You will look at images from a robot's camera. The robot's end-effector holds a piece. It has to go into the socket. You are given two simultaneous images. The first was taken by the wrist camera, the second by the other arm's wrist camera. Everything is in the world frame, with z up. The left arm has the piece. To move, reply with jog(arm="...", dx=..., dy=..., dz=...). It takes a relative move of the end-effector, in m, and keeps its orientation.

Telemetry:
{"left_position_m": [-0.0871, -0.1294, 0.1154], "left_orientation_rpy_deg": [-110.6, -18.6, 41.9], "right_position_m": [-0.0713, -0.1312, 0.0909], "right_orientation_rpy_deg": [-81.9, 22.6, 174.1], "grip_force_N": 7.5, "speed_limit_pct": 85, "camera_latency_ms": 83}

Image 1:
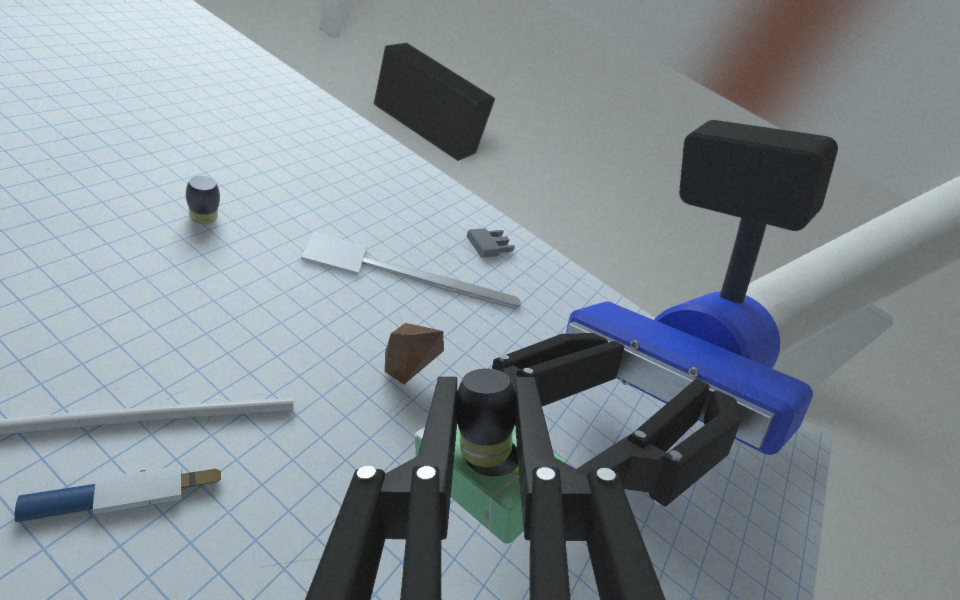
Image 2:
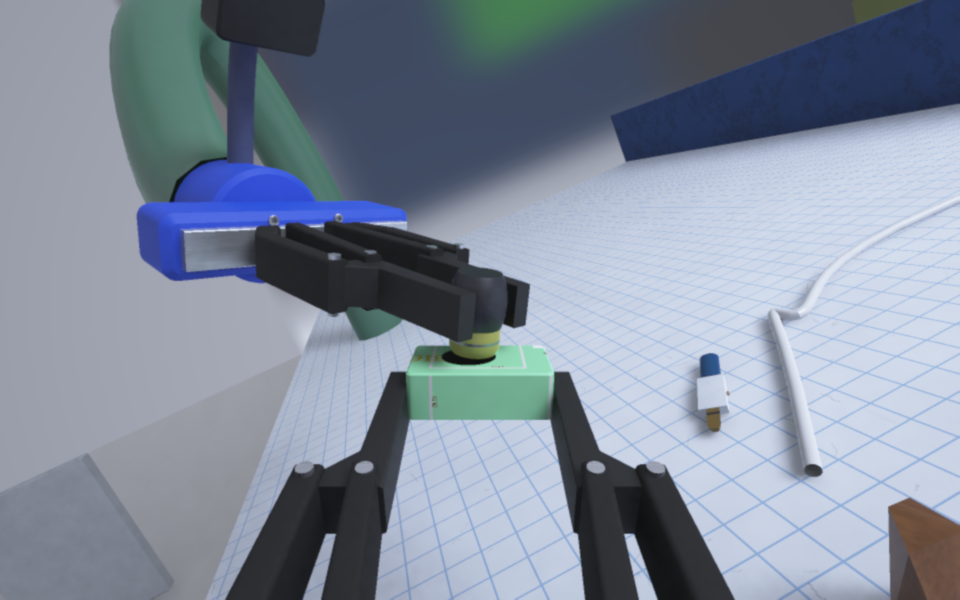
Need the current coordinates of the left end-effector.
[-0.0871, -0.1294, 0.1154]
